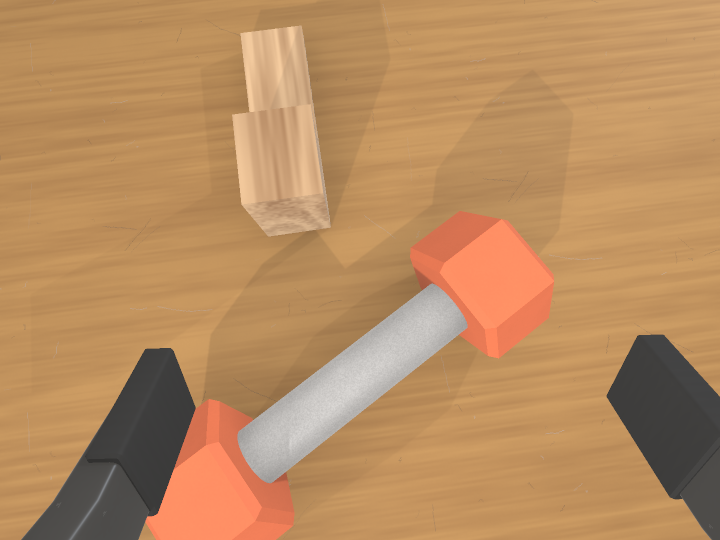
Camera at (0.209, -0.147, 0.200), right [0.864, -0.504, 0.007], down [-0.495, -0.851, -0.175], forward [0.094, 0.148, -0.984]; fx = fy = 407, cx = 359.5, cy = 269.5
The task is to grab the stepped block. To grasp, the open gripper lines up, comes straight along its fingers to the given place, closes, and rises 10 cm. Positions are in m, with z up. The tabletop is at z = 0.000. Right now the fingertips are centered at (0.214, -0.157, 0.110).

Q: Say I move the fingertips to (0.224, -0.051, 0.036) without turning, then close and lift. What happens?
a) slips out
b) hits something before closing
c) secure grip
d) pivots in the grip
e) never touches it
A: c
